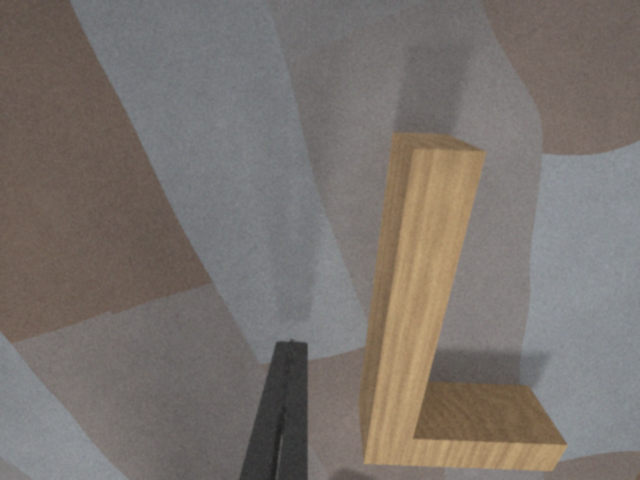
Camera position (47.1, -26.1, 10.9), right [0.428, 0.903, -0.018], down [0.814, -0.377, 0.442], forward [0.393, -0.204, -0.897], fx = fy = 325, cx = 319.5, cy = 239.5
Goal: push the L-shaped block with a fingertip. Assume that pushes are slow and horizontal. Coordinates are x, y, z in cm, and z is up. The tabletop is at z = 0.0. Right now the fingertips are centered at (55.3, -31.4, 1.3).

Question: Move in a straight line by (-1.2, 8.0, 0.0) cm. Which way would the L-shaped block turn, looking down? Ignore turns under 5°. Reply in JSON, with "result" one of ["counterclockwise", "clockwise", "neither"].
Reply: {"result": "clockwise"}
